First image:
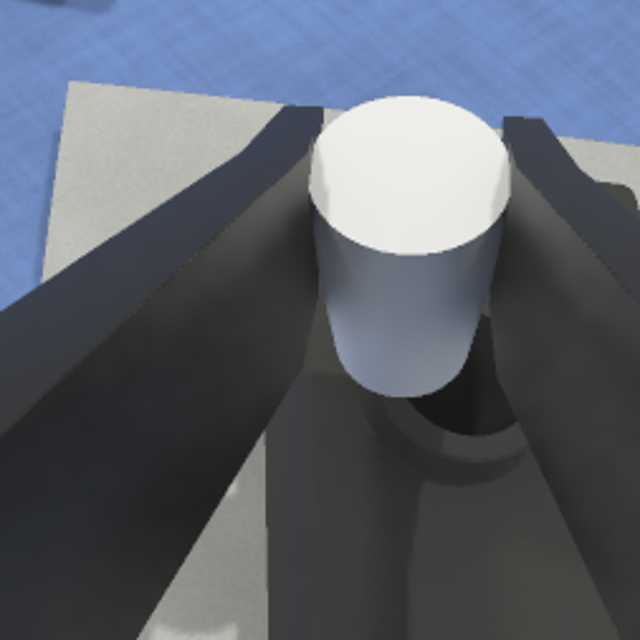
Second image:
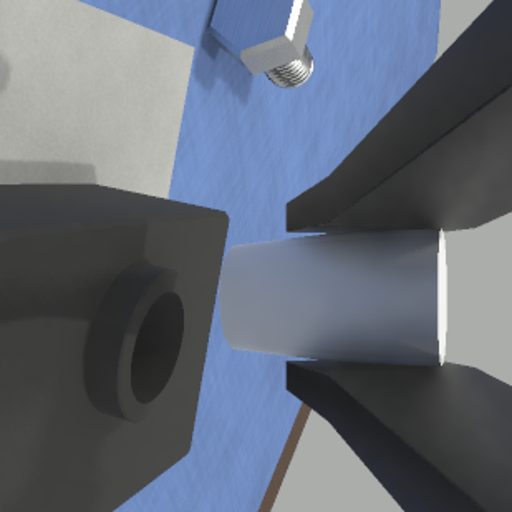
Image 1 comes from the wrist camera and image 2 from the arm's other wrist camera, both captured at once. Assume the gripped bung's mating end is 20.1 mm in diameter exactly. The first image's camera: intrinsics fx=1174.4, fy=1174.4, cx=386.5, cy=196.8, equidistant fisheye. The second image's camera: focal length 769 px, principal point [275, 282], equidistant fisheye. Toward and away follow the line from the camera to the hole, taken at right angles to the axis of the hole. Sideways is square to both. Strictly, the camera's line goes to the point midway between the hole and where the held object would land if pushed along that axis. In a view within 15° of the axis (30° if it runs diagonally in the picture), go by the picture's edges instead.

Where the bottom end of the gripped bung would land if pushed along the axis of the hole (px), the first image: [376, 390]
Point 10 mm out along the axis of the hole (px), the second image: [210, 362]
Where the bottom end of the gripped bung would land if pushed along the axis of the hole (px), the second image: [160, 277]
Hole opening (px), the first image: [466, 370]
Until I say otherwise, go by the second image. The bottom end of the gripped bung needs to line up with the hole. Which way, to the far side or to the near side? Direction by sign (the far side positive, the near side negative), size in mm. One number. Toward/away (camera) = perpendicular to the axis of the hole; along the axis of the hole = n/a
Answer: 7.3
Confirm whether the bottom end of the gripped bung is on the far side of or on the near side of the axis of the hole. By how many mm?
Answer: 7.3 mm to the near side
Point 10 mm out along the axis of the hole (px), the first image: [488, 335]
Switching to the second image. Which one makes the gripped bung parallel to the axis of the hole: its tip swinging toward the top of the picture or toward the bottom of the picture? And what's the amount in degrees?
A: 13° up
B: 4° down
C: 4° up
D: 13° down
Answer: A
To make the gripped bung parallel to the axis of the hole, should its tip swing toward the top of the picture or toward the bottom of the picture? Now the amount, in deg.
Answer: 13° up
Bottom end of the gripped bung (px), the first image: [402, 339]
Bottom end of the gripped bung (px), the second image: [237, 297]
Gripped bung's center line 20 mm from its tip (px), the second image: [359, 297]
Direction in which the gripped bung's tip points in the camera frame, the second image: [-0.96, 0.01, 0.28]
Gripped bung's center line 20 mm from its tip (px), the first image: [406, 245]
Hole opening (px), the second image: [158, 347]
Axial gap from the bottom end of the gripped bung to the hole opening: 14.1 mm
